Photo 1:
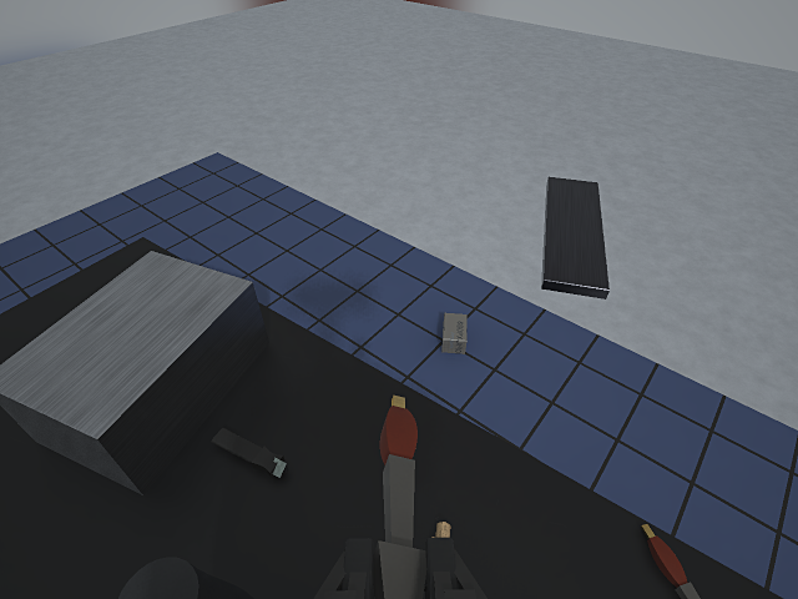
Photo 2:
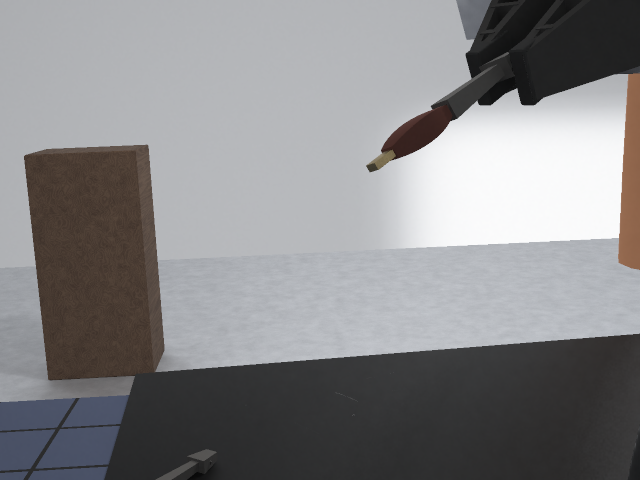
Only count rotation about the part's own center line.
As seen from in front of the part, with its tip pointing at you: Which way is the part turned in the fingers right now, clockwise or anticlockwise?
Anticlockwise
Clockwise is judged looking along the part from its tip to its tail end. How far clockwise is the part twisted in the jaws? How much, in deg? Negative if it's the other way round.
-16
